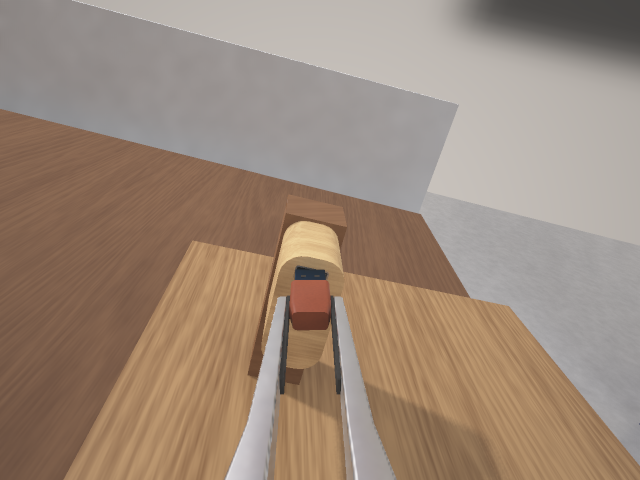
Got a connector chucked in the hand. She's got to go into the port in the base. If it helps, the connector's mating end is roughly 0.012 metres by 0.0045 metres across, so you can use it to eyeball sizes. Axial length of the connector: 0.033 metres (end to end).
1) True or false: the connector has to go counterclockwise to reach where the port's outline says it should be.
False.
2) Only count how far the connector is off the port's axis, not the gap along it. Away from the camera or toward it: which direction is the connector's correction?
Away from the camera.
